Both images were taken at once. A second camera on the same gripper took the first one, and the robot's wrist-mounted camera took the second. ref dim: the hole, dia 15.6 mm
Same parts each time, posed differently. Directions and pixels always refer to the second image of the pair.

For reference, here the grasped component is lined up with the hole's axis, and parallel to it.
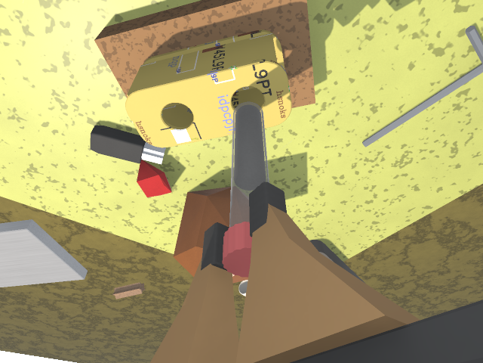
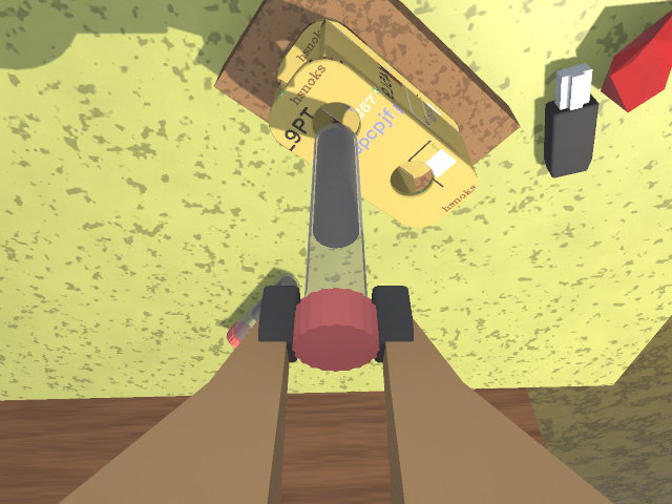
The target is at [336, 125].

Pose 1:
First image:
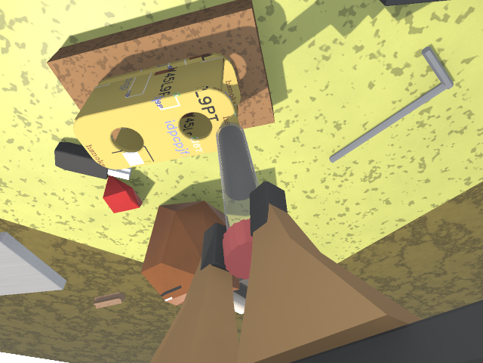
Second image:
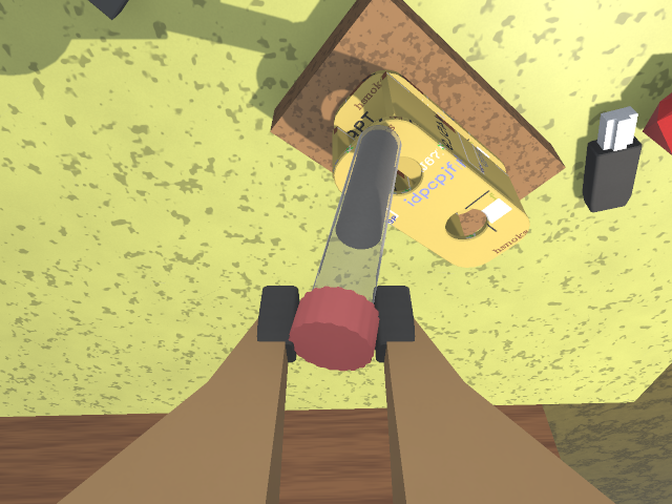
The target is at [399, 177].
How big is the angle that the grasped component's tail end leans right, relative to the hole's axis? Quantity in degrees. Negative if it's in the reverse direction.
-11
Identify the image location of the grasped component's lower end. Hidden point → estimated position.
[379, 143]

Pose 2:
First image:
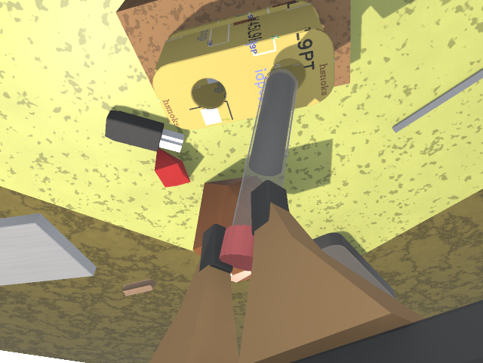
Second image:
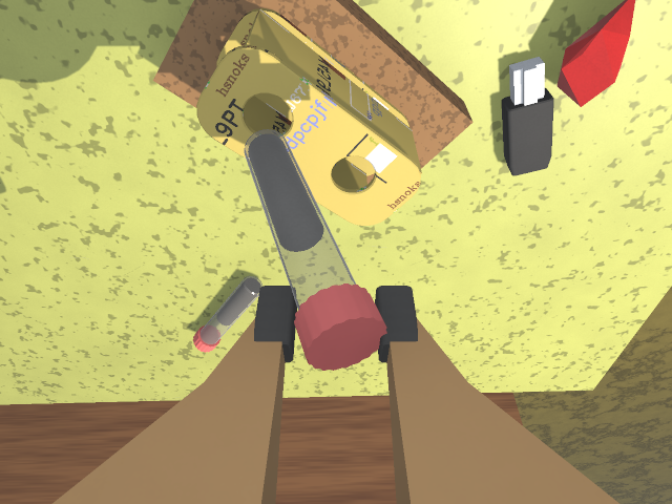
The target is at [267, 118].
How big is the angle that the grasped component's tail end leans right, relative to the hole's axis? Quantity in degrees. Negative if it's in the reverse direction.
+18
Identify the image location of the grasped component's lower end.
[265, 147]

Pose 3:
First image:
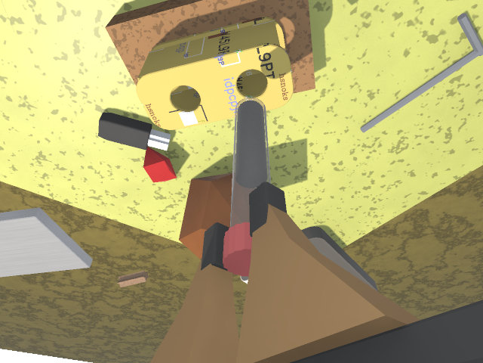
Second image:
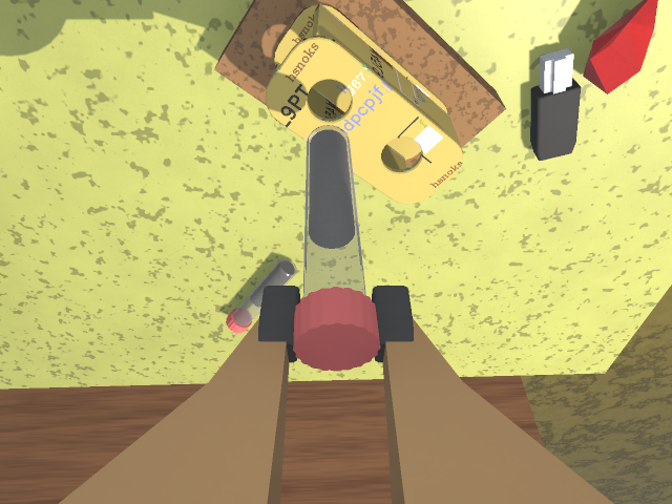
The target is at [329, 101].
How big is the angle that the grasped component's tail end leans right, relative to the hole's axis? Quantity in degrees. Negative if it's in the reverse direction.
+2
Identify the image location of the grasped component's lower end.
[328, 143]

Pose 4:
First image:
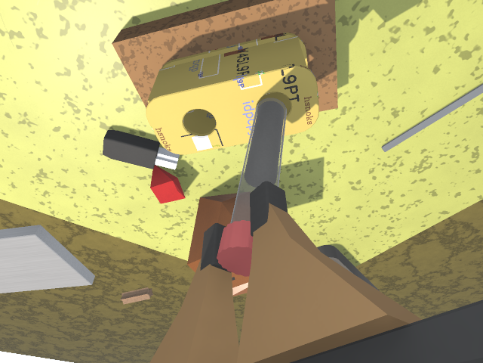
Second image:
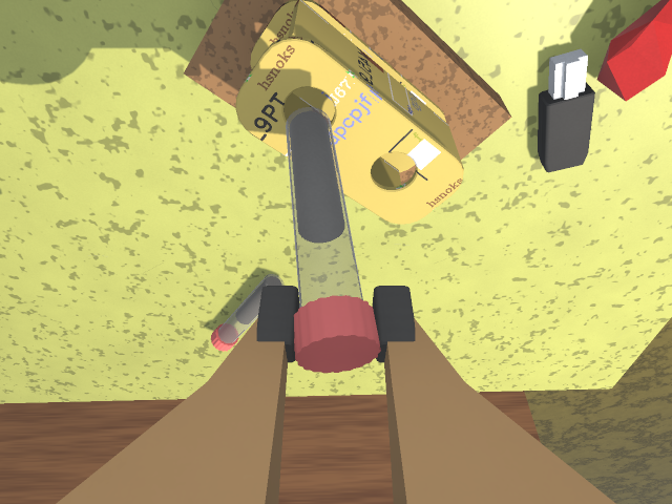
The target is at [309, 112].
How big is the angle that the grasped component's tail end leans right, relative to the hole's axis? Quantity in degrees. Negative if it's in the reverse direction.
+8
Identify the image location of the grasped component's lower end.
[308, 124]

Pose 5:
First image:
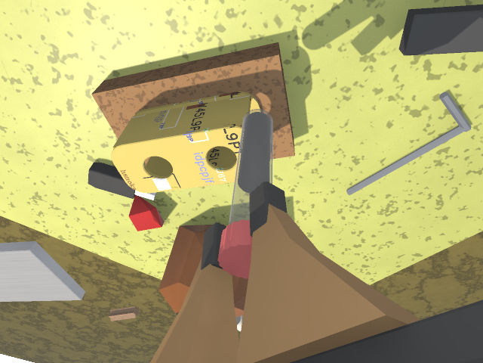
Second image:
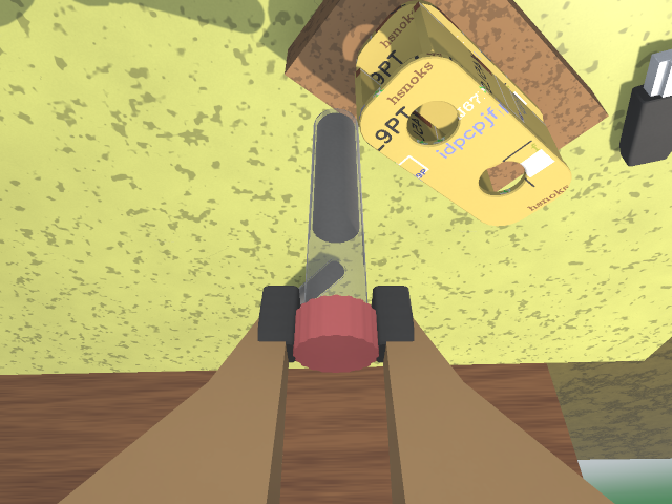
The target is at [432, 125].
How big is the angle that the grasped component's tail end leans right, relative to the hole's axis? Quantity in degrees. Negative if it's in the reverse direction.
0
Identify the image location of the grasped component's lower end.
[336, 126]
